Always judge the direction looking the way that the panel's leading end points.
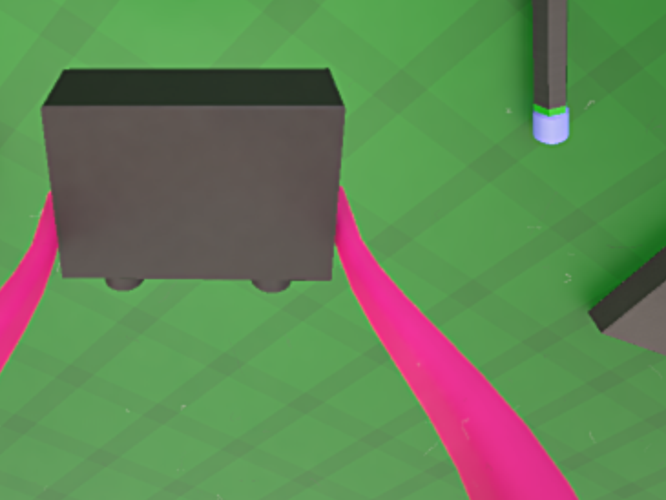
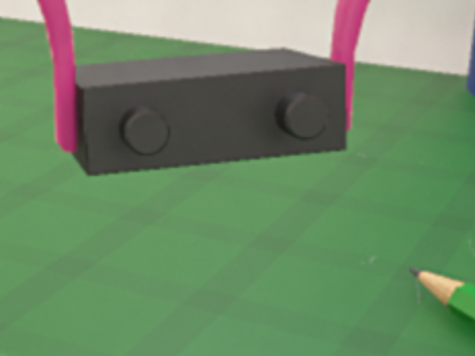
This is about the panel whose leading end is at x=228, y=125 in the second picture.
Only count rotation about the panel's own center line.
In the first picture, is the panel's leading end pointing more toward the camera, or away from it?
away
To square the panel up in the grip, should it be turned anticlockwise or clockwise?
anticlockwise
